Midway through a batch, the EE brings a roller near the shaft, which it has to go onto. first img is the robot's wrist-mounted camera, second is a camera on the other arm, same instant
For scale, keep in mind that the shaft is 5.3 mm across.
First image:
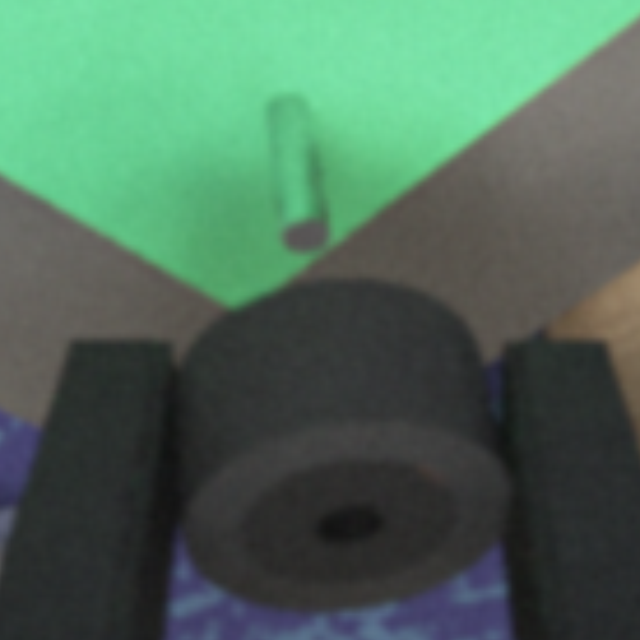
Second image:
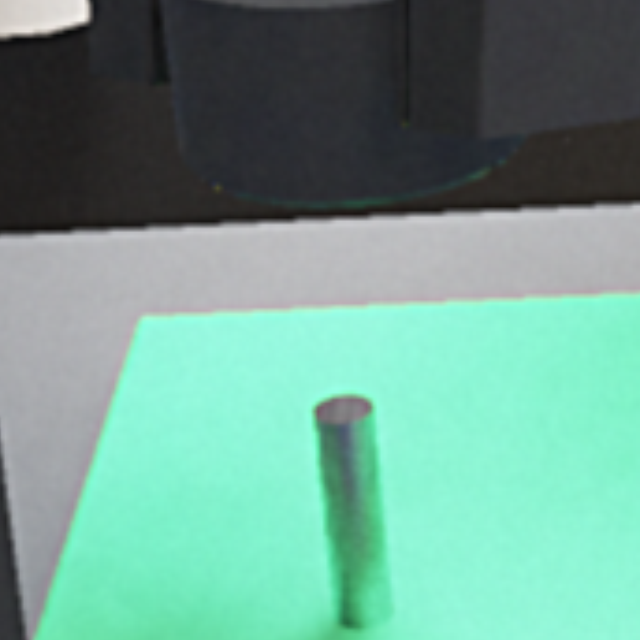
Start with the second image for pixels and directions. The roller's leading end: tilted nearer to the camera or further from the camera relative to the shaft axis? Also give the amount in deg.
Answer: 0.0 degrees
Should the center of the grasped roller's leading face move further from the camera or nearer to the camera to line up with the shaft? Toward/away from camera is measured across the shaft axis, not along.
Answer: nearer
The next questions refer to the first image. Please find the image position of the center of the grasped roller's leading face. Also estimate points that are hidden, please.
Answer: (327, 376)
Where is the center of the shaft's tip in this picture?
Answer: (306, 236)
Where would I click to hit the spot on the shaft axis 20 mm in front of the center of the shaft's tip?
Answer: (328, 385)
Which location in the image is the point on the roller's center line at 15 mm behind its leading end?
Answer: (347, 512)
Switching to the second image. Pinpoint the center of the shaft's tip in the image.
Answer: (343, 408)
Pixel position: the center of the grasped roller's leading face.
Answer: (357, 139)
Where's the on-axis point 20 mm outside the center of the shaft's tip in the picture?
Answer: (321, 188)
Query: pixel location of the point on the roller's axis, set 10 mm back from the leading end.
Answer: (346, 22)
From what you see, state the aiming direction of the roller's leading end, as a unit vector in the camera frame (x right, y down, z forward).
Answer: [0.07, 0.90, 0.42]
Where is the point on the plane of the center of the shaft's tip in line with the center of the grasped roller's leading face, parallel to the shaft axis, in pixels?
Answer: (380, 386)
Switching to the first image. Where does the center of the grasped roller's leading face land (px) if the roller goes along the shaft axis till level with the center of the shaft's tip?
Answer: (302, 205)
